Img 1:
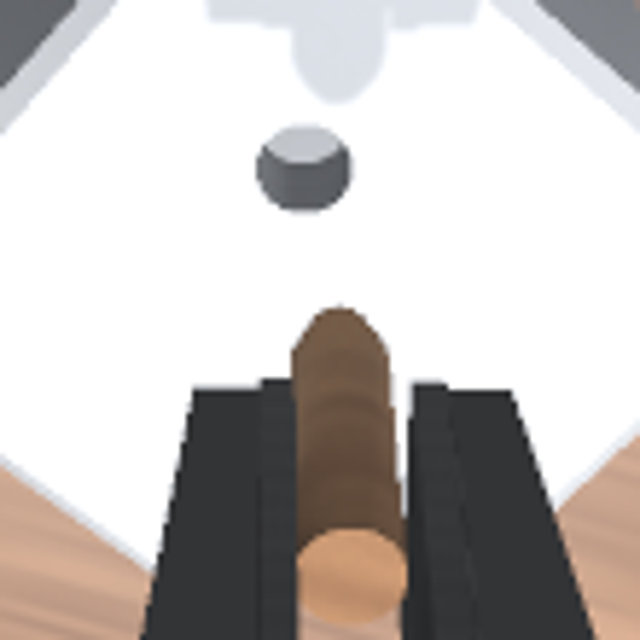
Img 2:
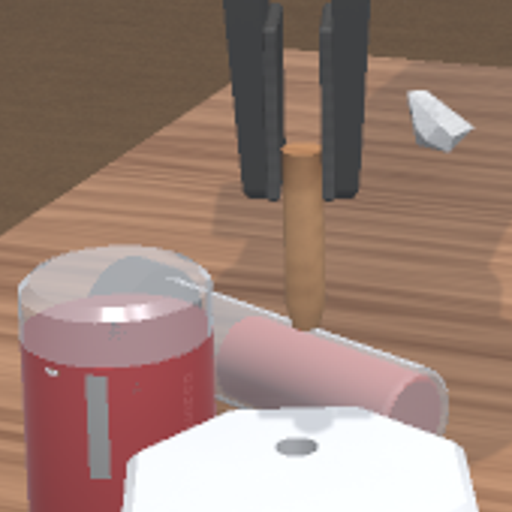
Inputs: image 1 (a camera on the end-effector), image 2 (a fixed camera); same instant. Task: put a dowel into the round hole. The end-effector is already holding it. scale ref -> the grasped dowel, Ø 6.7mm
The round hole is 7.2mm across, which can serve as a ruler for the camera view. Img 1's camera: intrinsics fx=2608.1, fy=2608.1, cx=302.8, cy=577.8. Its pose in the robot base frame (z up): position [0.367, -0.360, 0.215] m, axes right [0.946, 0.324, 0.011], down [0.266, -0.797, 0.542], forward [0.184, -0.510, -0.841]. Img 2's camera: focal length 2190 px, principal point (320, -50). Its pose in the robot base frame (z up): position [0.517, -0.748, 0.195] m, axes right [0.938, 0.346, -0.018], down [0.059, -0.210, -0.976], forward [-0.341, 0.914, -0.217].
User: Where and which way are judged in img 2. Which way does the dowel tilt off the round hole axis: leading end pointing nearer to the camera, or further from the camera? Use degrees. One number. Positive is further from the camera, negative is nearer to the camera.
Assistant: 0
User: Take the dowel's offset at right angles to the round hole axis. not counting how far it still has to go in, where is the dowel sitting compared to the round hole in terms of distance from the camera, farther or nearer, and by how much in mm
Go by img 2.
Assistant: nearer, 2 mm
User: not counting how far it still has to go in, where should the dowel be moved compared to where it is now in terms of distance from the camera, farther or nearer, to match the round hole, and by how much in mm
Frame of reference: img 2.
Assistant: farther, 2 mm
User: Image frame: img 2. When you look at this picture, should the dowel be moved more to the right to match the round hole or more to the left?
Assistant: left
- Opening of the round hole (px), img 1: (304, 169)
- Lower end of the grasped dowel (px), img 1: (338, 336)
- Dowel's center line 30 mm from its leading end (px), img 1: (350, 577)
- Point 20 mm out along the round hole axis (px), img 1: (307, 290)
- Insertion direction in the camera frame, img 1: [-0.01, -0.54, 0.84]
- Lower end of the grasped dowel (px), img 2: (306, 325)
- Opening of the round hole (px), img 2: (296, 446)
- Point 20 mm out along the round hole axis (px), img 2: (294, 333)
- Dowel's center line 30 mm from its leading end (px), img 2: (302, 149)
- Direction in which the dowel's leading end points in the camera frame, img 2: [0.02, 0.98, 0.22]
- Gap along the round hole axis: 22 mm
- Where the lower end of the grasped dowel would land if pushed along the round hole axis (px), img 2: (308, 452)
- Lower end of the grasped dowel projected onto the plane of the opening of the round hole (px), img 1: (332, 197)
